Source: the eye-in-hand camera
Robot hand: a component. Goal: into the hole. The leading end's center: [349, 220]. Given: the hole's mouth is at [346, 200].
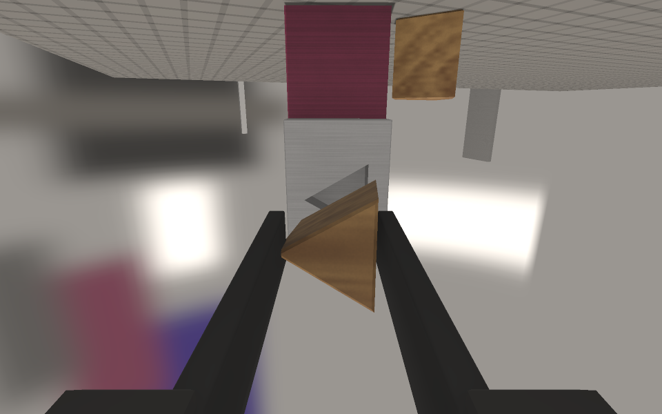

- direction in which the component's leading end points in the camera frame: [0.12, -0.21, 0.97]
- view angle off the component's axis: 15 degrees
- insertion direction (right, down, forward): [0.00, -0.29, 0.96]
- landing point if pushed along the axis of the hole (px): [346, 202]
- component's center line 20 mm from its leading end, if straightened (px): [352, 238]
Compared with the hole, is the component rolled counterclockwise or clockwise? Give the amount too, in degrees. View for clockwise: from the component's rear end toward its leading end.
0 degrees
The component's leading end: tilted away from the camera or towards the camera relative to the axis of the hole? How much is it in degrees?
6 degrees away
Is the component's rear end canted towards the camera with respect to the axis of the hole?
yes
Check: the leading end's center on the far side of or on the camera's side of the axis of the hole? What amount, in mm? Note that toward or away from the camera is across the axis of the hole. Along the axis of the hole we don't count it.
1 mm to the far side
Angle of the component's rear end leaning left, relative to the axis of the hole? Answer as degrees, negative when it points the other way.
+6
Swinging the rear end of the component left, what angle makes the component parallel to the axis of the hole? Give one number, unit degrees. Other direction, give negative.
-6
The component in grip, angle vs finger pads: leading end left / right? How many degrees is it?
7 degrees right
